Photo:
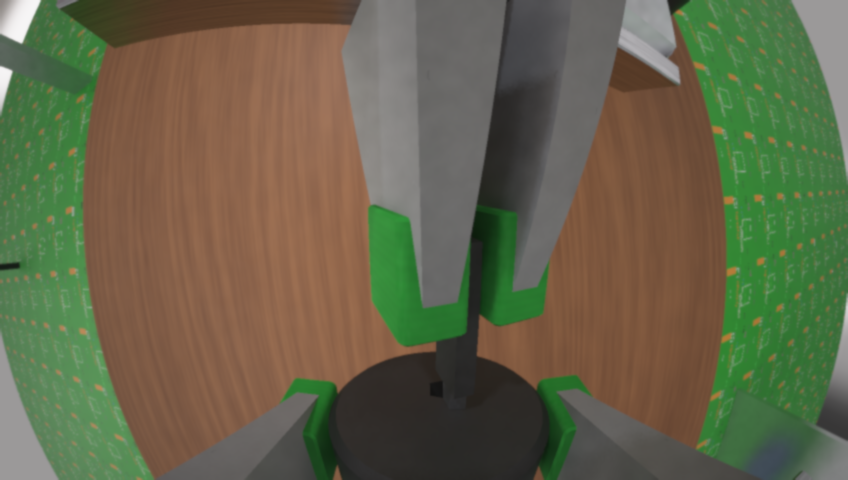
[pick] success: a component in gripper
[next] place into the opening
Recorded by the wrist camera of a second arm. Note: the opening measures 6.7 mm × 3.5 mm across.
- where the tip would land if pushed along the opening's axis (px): x=452, y=402
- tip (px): x=452, y=402
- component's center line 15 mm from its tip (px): x=455, y=340
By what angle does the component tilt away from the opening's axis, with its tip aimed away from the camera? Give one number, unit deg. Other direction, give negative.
0.0
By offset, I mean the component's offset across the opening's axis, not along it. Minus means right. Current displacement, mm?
-3.3 mm
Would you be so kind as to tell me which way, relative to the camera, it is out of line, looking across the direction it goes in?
Toward the camera
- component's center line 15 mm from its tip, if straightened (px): x=456, y=340
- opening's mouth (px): x=437, y=389
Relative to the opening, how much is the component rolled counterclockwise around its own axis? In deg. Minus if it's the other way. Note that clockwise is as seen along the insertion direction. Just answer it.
+17.3
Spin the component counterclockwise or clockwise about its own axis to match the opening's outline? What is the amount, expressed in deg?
clockwise, 17.3 degrees
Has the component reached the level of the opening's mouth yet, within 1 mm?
yes
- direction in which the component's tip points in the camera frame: [0.01, 0.98, 0.21]
